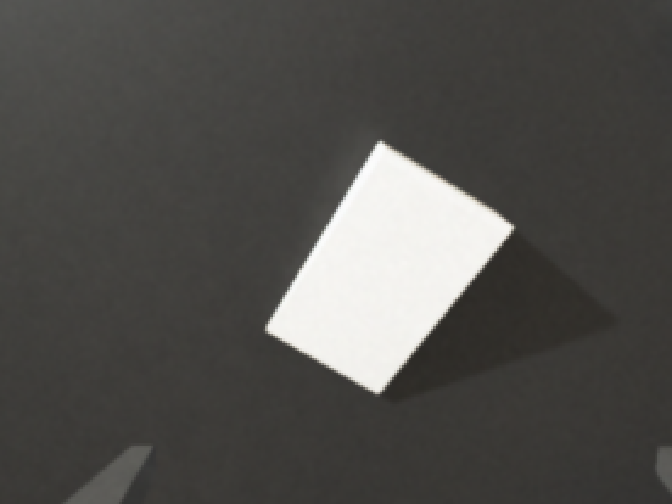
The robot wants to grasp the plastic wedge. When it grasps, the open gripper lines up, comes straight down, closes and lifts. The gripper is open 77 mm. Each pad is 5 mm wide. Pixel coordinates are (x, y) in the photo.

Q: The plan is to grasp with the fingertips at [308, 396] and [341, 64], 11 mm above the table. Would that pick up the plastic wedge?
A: No
